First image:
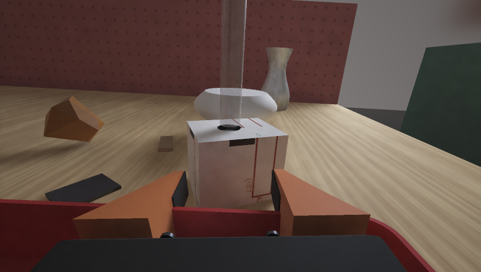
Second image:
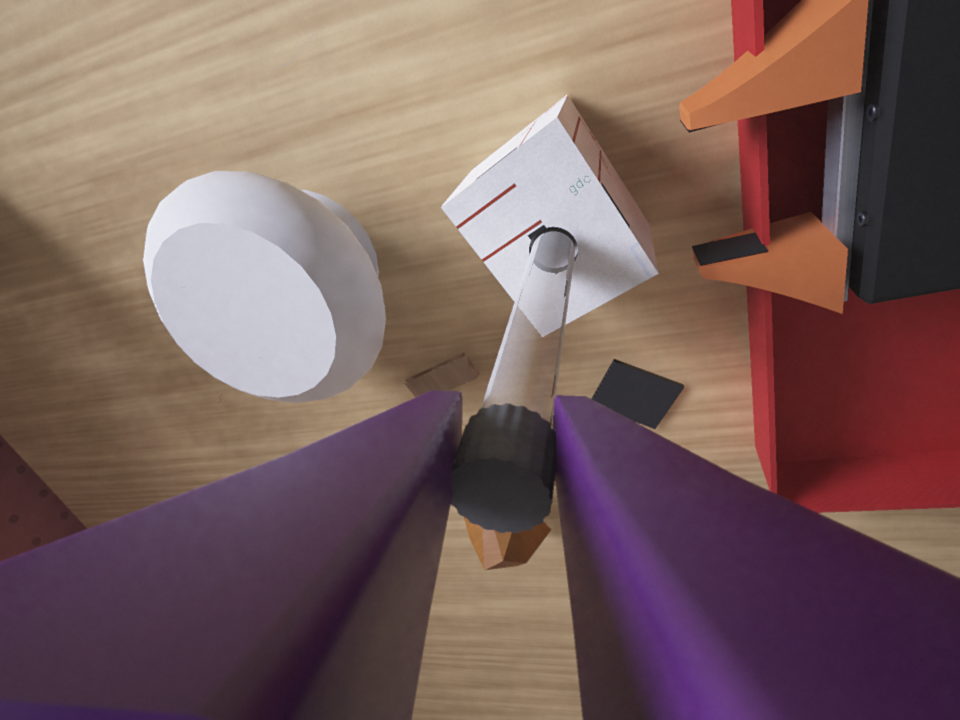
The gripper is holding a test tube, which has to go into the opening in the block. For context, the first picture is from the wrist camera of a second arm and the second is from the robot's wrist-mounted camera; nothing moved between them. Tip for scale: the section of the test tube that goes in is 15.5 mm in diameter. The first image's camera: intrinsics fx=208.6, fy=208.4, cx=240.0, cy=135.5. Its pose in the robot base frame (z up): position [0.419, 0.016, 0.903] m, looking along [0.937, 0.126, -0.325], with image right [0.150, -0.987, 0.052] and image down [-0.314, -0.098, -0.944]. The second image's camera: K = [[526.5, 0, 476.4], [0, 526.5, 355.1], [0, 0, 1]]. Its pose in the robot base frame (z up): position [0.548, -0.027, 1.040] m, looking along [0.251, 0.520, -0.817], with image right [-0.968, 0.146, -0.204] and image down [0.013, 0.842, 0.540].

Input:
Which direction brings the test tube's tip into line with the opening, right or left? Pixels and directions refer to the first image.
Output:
left

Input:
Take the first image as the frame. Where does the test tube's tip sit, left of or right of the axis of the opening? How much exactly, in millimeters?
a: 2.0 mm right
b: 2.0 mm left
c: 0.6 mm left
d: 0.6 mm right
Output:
d

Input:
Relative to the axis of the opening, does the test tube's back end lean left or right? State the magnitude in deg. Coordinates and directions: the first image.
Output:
0°
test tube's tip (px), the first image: (229, 124)
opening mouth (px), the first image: (228, 127)
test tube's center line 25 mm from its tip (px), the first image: (231, 91)
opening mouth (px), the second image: (553, 250)
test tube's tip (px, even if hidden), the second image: (553, 251)
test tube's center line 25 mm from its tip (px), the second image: (546, 280)
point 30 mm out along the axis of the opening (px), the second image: (545, 285)
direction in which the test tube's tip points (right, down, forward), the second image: [0.20, -0.54, 0.82]
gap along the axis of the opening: 2.5 mm
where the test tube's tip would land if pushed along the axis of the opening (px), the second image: (554, 248)
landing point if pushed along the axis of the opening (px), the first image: (229, 127)
